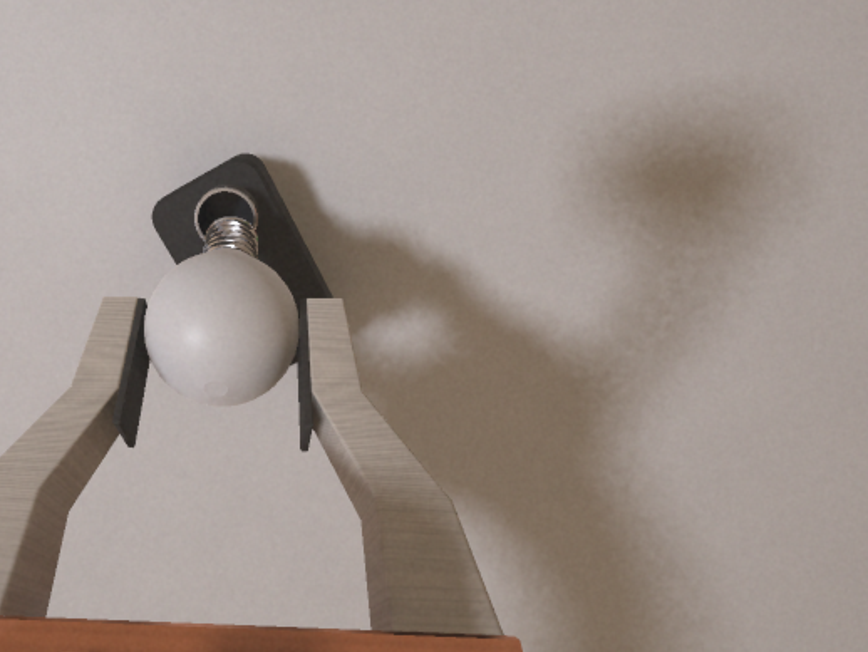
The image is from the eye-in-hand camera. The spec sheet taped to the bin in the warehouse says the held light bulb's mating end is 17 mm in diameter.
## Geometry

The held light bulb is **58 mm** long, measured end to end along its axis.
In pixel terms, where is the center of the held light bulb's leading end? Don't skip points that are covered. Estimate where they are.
x=231, y=238
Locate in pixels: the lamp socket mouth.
x=225, y=219
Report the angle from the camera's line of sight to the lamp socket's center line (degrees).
13°
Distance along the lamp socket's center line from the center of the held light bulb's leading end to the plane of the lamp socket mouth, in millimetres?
Can't tell exactly from nearly end-on: about 0 to 16 mm. A look from the side would help.
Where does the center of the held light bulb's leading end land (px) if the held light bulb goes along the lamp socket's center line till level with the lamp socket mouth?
x=235, y=231
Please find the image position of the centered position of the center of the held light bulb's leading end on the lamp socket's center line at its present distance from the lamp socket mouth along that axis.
x=221, y=225
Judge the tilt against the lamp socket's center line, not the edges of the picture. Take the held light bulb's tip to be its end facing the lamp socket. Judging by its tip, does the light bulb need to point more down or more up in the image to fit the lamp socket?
down
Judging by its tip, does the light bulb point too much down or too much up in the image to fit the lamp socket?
up
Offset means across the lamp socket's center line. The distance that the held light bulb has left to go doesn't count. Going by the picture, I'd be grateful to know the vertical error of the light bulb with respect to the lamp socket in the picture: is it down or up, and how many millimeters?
Down, 3.9 mm
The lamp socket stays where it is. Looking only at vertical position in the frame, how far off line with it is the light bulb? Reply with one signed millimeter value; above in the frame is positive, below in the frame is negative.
-3.9 mm
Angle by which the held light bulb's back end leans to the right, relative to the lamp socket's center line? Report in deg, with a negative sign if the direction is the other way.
2
